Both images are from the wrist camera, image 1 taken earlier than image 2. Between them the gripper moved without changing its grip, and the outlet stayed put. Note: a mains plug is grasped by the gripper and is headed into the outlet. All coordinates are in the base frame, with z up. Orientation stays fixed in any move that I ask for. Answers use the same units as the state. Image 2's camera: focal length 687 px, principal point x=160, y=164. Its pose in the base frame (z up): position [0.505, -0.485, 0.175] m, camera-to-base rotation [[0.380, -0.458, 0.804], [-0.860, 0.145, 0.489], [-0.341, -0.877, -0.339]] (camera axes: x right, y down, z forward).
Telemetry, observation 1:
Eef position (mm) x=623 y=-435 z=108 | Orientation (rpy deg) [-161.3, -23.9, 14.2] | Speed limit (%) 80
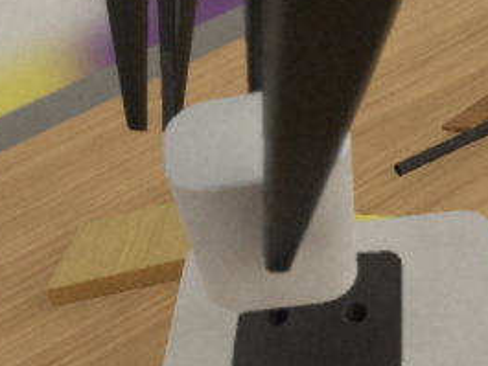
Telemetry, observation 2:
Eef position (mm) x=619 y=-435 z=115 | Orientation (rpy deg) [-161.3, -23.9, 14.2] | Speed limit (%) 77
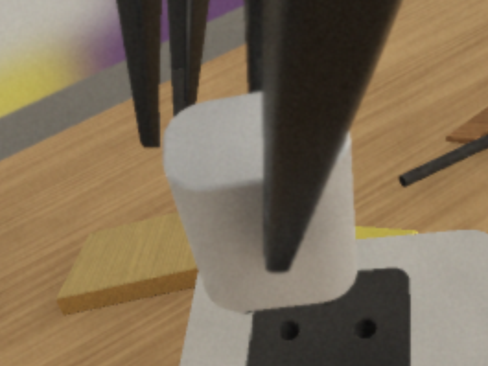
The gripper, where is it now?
x=619 y=-435 z=115
